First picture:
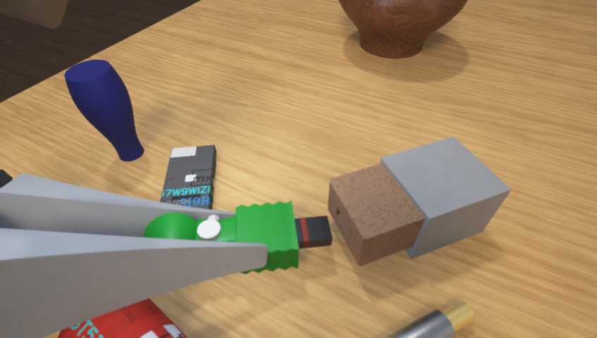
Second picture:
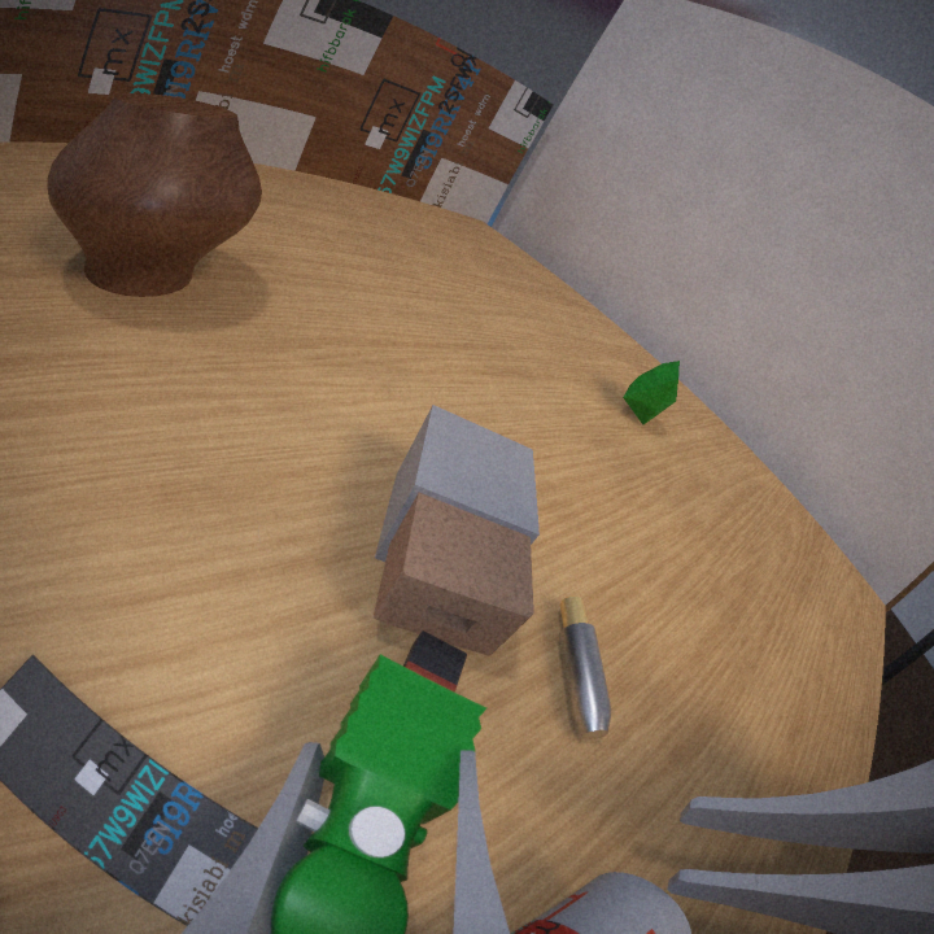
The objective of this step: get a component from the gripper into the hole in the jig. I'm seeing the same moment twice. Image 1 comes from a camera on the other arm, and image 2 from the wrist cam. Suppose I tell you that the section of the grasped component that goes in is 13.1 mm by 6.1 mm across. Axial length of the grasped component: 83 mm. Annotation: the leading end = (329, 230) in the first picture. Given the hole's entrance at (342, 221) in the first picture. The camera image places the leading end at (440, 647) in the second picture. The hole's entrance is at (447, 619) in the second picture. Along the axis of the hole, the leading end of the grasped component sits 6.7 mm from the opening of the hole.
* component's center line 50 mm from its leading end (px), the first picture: (222, 240)
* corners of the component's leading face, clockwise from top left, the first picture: (327, 216), (332, 237), (331, 244), (326, 223)
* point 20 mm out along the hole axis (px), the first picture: (303, 234)
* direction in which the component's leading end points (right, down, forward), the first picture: [0.99, -0.07, 0.11]
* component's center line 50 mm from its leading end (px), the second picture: (371, 820)
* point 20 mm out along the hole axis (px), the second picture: (441, 686)
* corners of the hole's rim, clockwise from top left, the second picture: (429, 605), (476, 621), (465, 633), (419, 618)
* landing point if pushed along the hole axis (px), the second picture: (442, 626)
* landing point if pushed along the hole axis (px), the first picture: (342, 225)
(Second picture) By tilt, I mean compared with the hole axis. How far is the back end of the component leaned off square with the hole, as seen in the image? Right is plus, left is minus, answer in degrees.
-11°
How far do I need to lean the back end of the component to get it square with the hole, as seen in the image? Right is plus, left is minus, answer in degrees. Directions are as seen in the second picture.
11°
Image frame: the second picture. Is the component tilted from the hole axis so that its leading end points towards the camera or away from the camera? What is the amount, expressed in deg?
away, 7°
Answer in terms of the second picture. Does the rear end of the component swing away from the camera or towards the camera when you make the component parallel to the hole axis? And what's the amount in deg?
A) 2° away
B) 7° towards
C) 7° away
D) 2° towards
C
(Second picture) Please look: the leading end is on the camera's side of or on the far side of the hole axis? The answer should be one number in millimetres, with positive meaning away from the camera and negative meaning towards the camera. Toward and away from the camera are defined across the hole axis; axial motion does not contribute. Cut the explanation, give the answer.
+3.3
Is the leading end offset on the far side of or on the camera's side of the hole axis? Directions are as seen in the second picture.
far side
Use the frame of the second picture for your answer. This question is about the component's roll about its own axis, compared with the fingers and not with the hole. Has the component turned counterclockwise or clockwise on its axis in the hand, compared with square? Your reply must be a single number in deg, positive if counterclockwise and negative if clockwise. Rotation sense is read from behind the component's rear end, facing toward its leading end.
-28
